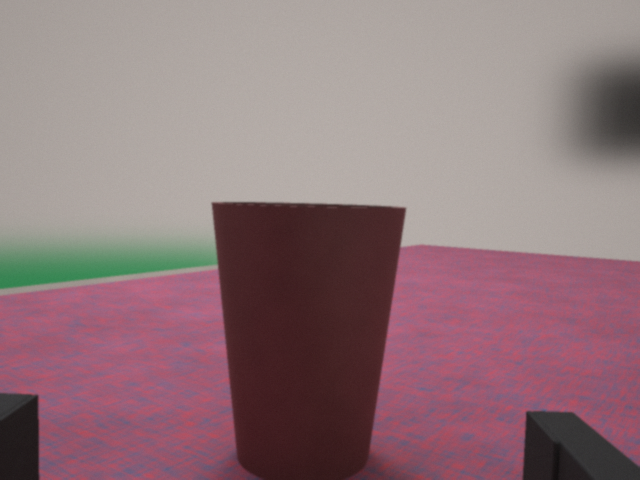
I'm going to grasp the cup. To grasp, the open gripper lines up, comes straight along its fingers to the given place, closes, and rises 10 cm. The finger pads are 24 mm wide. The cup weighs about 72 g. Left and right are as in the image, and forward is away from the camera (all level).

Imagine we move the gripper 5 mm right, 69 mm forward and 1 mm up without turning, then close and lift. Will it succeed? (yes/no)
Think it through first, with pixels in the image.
Open fingertips: (147, 358) and (467, 369)
Their height above the table: 50 mm
Way in: clear.
Between the pads: nothing. They close 8 mm short of it.
Answer: no

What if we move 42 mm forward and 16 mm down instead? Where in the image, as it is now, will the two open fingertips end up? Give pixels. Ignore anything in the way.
(106, 438) and (471, 451)

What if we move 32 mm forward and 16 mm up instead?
(92, 342) and (486, 355)

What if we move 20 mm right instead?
(127, 447) and (612, 464)
